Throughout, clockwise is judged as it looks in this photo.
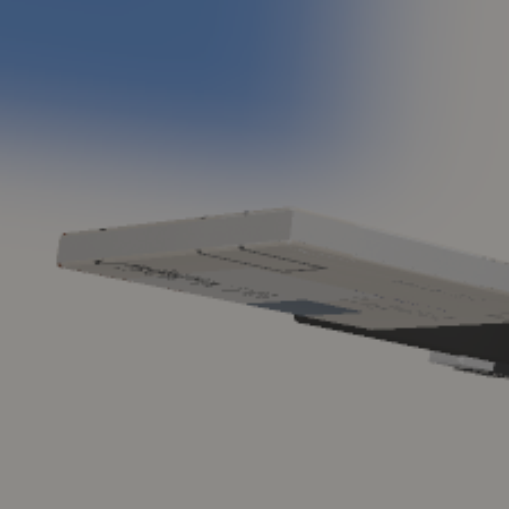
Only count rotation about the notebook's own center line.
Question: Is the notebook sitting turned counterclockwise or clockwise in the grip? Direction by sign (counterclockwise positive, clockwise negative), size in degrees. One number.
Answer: 5
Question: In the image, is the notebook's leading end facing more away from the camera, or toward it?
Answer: toward
